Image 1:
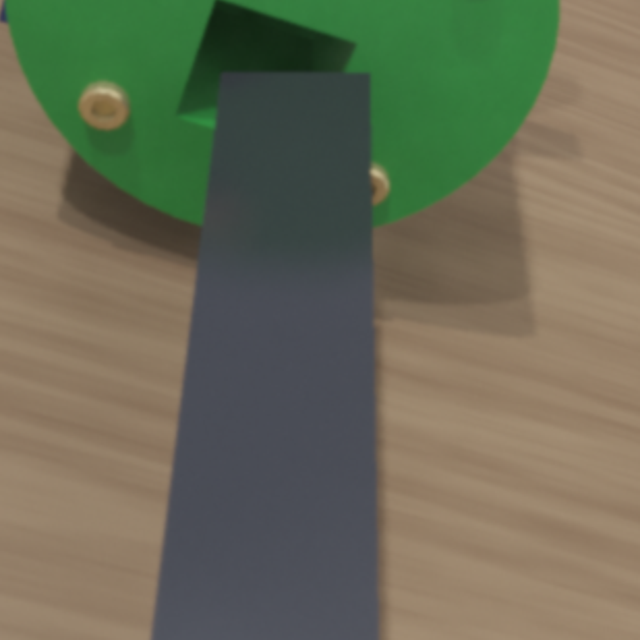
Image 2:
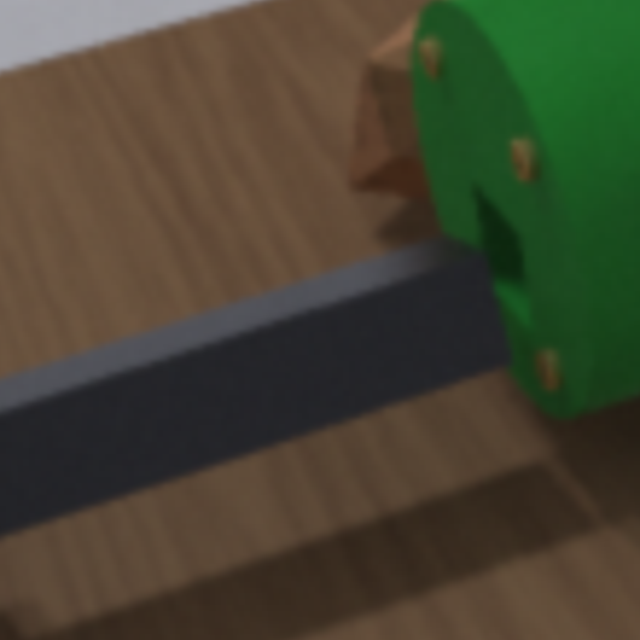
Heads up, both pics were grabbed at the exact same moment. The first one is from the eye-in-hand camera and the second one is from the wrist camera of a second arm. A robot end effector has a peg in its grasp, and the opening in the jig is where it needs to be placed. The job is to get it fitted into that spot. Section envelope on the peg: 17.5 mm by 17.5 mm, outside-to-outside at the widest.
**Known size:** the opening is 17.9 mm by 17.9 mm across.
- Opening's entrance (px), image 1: (264, 80)
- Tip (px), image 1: (297, 134)
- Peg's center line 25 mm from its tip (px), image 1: (291, 267)
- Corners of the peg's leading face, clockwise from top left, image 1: (221, 72), (370, 72), (369, 192), (230, 192)
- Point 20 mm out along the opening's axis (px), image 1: (256, 178)
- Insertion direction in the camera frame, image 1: [0.00, -0.68, 0.73]
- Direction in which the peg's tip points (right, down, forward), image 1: [0.00, -0.68, 0.73]
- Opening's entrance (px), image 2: (502, 257)
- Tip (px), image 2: (480, 297)
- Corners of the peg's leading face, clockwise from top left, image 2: (447, 233), (485, 251), (514, 364), (475, 340)
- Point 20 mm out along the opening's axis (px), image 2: (380, 297)
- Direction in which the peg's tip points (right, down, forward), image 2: [0.90, -0.29, 0.33]
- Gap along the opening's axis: 6.2 mm
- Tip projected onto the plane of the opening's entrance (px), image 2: (517, 284)
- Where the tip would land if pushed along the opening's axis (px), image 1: (299, 106)

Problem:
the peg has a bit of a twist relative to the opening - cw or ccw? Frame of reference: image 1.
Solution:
ccw

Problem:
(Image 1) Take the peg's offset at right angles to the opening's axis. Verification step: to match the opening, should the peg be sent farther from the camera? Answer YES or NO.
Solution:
NO

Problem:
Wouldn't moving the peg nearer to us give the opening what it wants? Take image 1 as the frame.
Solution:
Yes
